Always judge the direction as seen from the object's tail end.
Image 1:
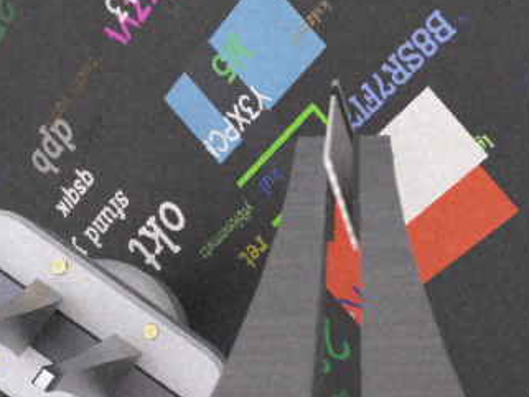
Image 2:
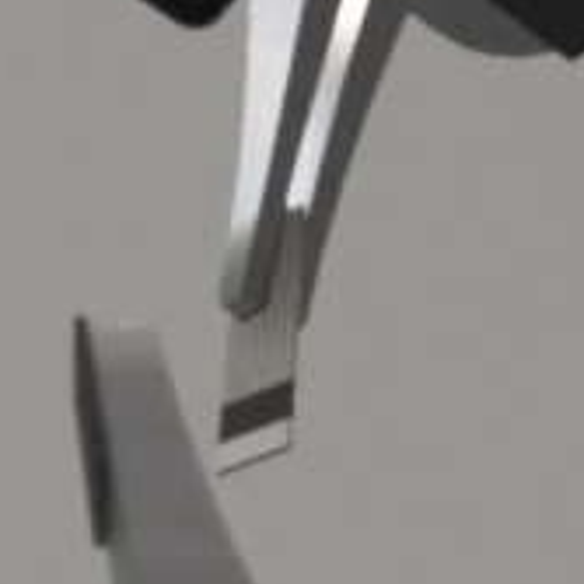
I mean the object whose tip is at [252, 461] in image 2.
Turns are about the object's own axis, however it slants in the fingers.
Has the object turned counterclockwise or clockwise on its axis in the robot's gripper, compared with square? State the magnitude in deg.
Counterclockwise, 16 degrees
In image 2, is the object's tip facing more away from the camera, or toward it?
Toward
